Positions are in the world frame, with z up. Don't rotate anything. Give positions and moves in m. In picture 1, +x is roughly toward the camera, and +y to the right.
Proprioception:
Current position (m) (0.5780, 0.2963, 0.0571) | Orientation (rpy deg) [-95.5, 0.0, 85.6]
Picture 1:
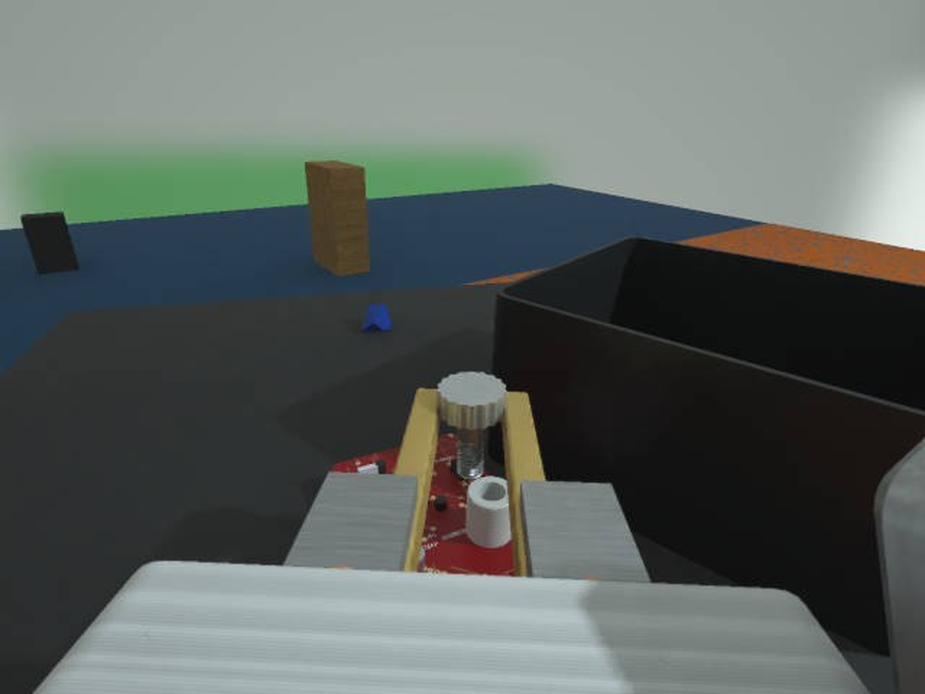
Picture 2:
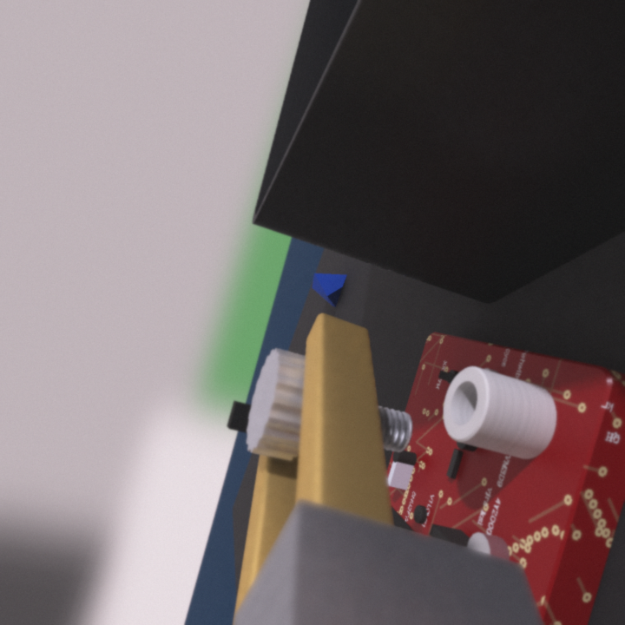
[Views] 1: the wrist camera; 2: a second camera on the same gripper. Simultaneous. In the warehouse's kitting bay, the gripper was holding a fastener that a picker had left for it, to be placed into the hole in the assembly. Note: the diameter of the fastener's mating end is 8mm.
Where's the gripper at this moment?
(0.5780, 0.2963, 0.0571)

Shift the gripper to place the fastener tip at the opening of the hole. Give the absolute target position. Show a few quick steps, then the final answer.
Now at (0.5780, 0.2963, 0.0571)
Move by (-0.0047, 0.0074, -0.0116)
x: 0.5780 - 0.0047 = 0.5733
y: 0.2963 + 0.0074 = 0.3037
z: 0.0571 - 0.0116 = 0.0455
=> (0.5733, 0.3037, 0.0455)
